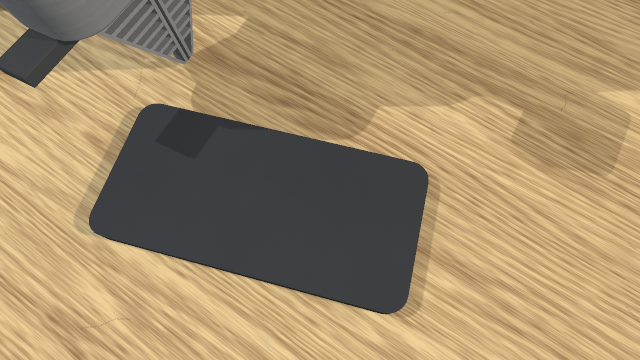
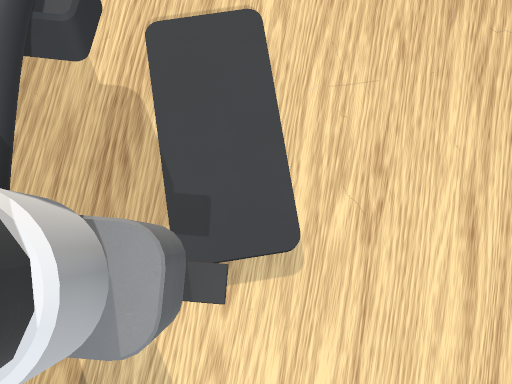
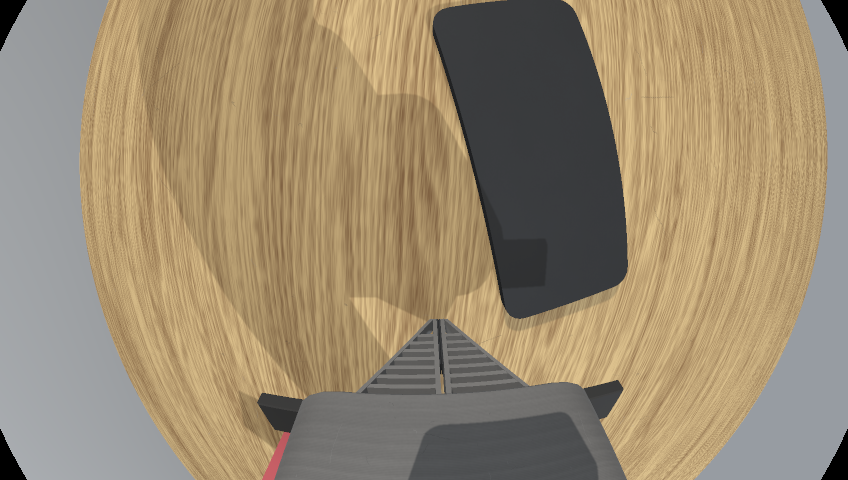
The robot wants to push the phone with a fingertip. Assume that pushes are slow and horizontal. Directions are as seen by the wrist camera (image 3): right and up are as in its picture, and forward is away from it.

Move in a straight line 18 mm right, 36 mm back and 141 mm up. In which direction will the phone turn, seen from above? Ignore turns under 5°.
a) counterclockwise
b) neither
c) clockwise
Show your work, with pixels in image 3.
The push goes from (438, 324) to (478, 24).
In image 3, it goes mostly up.
The center of mass is at (548, 152).
The push's line passes left of the center of mass.
Pushing up, left of the center of mass, turns it clockwise.
Answer: c
